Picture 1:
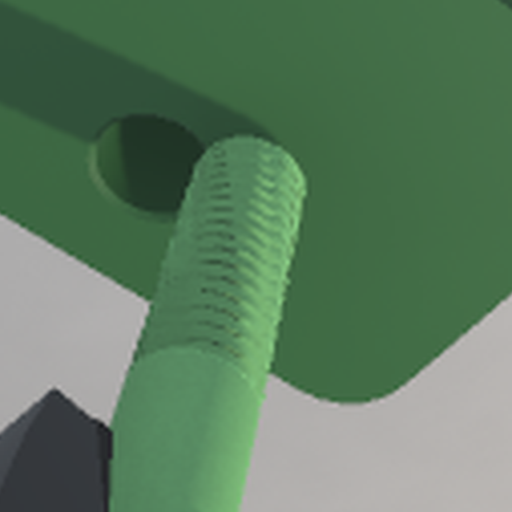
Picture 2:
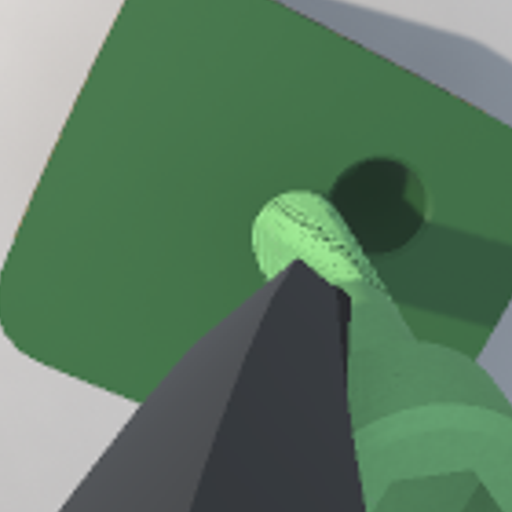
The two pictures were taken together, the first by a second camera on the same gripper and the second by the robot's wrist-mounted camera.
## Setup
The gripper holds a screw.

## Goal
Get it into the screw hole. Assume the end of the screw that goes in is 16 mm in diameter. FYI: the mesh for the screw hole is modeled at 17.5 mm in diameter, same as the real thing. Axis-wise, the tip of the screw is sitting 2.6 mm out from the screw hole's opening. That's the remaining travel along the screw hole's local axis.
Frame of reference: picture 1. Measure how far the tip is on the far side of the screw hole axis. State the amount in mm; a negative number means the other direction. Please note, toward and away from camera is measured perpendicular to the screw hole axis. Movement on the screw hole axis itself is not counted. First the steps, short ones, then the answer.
Picture 1: tip at [249, 180], screw hole at [151, 169]
Picture 2: tip at [298, 233], screw hole at [380, 209]
Let g be the gap along the axis, d the offset away from picture 1's camera, and s the offset to the right in picture 1
s ≈ 13.9 mm
In picture 1 it looks -4.0 mm out along the axis: 0.62 g + 0.78 d - 0.06 s = -4.0
In picture 2 it looks -5.6 mm out along the axis: 0.37 g - 0.58 d - 0.73 s = -5.6
Solving: g = 2.6 mm, d = -6.2 mm
Answer: -6.2
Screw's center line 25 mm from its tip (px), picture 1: [218, 299]
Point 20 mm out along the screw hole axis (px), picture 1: [114, 256]
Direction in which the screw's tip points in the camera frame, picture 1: [0.24, -0.64, 0.73]
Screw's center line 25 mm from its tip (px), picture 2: [321, 288]
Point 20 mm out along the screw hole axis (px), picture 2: [410, 245]
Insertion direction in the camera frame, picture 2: [-0.22, -0.22, 0.95]
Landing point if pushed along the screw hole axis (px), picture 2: [295, 229]
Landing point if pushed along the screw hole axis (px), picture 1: [252, 170]

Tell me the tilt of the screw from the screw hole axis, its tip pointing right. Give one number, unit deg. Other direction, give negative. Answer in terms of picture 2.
1

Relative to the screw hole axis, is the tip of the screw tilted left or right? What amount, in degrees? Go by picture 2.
Right, 1°
